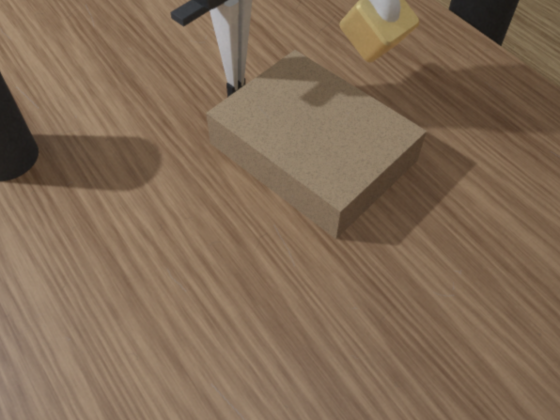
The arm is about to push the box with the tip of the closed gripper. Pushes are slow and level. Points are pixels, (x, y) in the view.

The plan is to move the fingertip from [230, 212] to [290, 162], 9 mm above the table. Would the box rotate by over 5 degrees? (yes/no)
no
